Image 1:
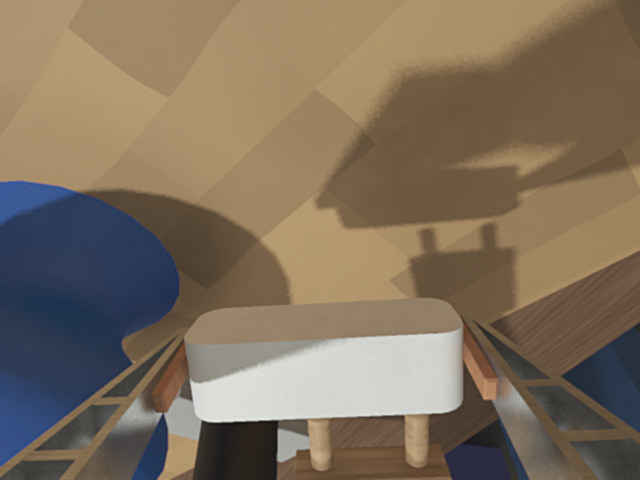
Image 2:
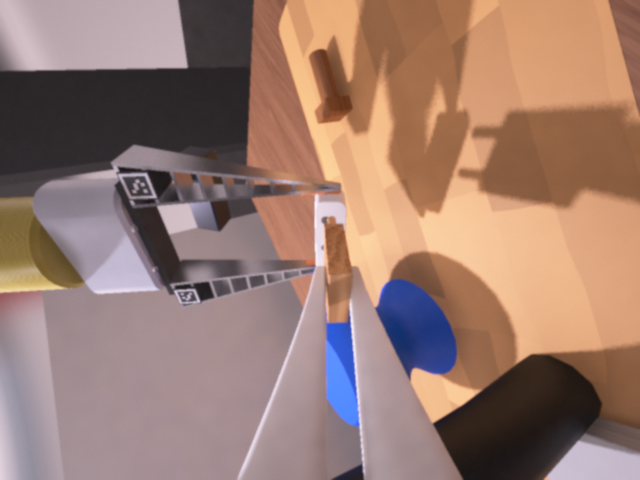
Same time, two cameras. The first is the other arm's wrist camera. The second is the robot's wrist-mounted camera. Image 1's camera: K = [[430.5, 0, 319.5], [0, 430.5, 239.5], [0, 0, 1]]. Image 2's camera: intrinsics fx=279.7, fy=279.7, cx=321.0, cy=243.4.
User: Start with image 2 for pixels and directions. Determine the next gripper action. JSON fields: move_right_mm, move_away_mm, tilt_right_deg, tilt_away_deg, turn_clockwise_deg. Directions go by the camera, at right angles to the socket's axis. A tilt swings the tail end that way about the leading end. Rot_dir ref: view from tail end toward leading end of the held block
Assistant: {"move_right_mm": -3.7, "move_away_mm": 4.7, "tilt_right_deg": -3, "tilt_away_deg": 0, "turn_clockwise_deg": 0}
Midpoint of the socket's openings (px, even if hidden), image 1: [346, 398]
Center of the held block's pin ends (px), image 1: [367, 410]
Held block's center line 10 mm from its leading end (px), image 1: [368, 446]
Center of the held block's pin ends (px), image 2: [331, 233]
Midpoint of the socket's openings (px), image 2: [325, 234]
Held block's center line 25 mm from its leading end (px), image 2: [334, 259]
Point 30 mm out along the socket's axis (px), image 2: [325, 264]
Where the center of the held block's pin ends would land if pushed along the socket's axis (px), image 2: [330, 228]
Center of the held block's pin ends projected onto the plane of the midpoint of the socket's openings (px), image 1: [366, 389]
